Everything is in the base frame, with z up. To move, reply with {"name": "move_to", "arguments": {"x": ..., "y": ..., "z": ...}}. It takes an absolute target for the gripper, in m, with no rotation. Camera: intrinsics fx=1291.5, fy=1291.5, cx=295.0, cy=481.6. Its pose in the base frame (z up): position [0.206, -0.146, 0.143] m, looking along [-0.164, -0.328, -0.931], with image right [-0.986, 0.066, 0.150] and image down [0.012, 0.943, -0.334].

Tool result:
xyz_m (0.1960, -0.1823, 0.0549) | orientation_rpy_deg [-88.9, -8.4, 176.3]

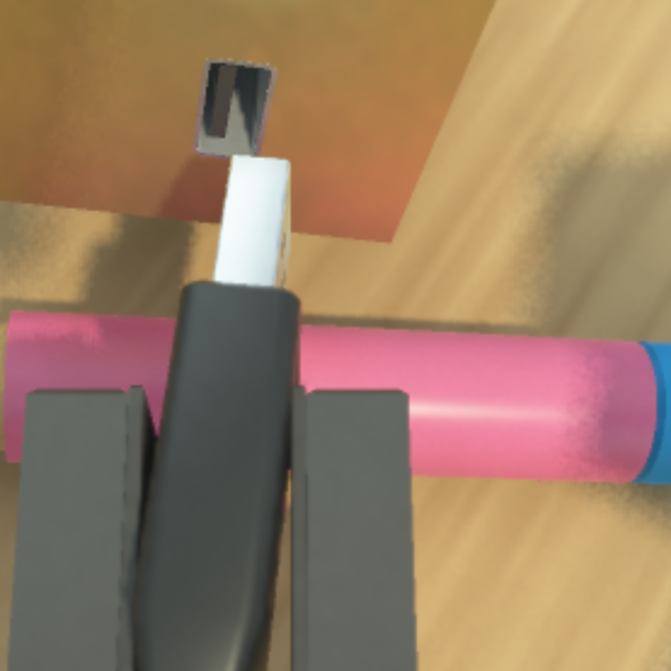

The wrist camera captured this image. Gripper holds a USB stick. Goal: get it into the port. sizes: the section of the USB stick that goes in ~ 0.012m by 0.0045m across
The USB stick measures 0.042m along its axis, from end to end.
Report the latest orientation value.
[-88.9, -8.4, 176.3]

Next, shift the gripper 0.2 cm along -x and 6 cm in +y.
{"name": "move_to", "arguments": {"x": 0.1940, "y": -0.1223, "z": 0.0549}}

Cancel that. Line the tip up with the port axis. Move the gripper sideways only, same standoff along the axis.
{"name": "move_to", "arguments": {"x": 0.1986, "y": -0.1826, "z": 0.0532}}
